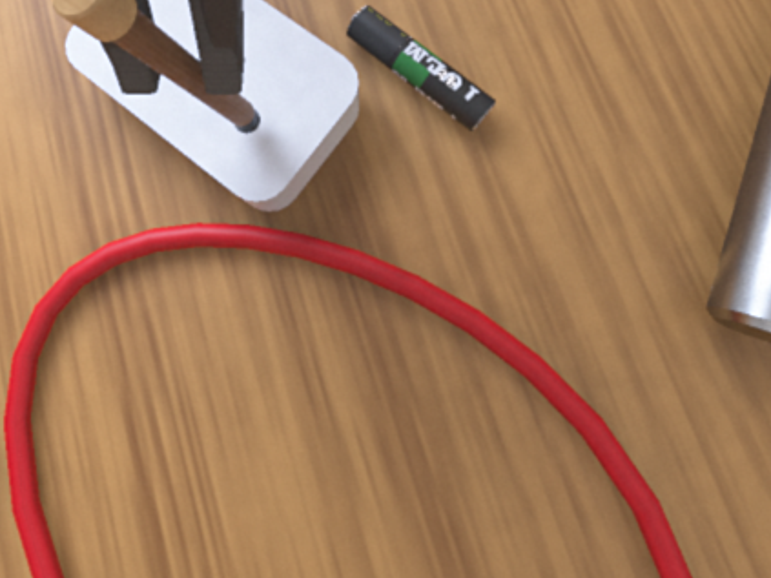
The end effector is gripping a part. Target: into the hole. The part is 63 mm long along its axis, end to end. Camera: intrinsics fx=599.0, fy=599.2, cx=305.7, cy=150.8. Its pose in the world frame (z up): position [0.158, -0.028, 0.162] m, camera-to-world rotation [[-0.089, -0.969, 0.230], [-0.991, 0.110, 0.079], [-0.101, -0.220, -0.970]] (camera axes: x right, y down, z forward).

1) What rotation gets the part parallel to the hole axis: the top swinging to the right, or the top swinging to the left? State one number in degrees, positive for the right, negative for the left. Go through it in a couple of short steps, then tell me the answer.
Tip at (242, 113)
50 mm back along its center line: (127, 27)
If it were straight, that would be at (178, 25)
The difference has a component of 53.0 px to the left
At about 6.02 px/mm, that's 53.0 / 6.02 = 8.8 mm
Its top leans asin(8.8 / 50) = 10° that way, so its tip points to the right
Answer: 10
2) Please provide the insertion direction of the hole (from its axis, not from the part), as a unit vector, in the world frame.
[0.00, 0.00, -1.00]
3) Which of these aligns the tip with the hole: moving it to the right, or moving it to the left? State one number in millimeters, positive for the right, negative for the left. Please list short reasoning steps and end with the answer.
Tip at (242, 113), hole at (247, 120)
Gap along the axis ≈ 6.0 mm
Pushed straight in, it lands at (247, 120)
Its miss has a component of 0.6 px to the right
Scale that way ≈ 3.93 px/mm
Offset = 0.6 / 3.93 = 0.2 mm
Answer: -0.2
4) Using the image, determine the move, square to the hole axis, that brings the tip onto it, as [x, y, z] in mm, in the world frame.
[0.1, 0.1, 0.0]
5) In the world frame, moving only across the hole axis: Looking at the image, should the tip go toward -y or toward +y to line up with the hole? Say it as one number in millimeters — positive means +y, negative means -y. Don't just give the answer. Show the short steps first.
Move to the right ≈ -0.1 mm, along [-0.09, -1.00, 0.00]
Move toward the bottom of the picture ≈ -0.1 mm, along [-1.00, 0.09, 0.00]
y: -0.1 × -1.0 + -0.1 × 0.09 = 0.1 mm
Answer: 0.1
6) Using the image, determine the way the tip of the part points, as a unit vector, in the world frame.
[-0.03, -0.17, -0.98]
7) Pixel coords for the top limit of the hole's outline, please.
(247, 107)
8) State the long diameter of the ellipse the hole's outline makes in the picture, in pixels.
27 px
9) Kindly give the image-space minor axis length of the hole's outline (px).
26 px
